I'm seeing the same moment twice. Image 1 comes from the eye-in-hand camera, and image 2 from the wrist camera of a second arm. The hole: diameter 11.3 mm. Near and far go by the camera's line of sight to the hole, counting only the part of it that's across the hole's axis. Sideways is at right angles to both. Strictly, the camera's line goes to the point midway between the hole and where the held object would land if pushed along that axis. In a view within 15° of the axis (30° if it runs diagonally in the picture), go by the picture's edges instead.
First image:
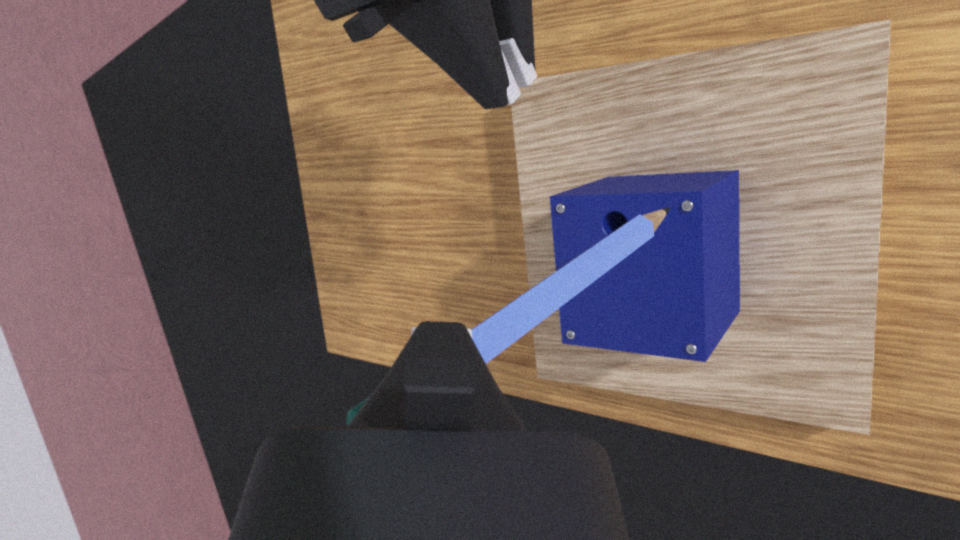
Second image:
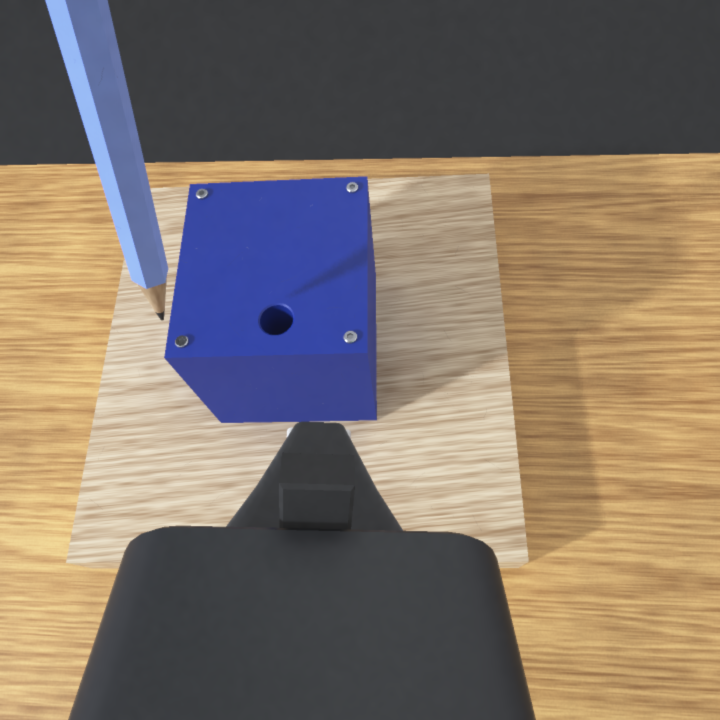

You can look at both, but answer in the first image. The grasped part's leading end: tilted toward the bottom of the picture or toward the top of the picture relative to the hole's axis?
up

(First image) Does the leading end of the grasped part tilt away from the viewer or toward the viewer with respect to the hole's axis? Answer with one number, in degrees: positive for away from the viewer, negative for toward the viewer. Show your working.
If it were straight, the grasped part would be seen about 20° from end-on
It's seen about 33° from end-on
Its rear end leans 33 - 20 = 13° away from the viewer, so its leading end points toward the viewer
Answer: -13

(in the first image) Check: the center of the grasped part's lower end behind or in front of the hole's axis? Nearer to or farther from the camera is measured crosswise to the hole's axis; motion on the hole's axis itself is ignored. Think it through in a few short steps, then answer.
The first image: leading end at [668, 208], hole at [614, 224]
The second image: leading end at [162, 319], hole at [276, 319]
Let g be the gap along the axis, d the offset away from the first image's camera, and s the offset downward in the first image
s ≈ 4.5 mm
In the first image it looks -19.7 mm out along the axis: 0.42 g + 0.91 d - 0.02 s = -19.7
In the second image it looks 12.5 mm out along the axis: 0.5 g + 0.06 d + 0.86 s = 12.5
Solving: g = 21.0 mm, d = -31.2 mm
Answer: in front
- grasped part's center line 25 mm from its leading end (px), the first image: [634, 233]
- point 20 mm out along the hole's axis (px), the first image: [595, 234]
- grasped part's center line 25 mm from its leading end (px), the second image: [147, 262]
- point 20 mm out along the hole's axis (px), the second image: [263, 288]
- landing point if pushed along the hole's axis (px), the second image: [185, 348]
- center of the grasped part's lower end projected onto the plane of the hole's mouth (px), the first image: [684, 199]

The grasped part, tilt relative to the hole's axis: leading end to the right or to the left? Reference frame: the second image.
left

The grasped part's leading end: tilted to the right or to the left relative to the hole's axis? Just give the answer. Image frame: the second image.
left
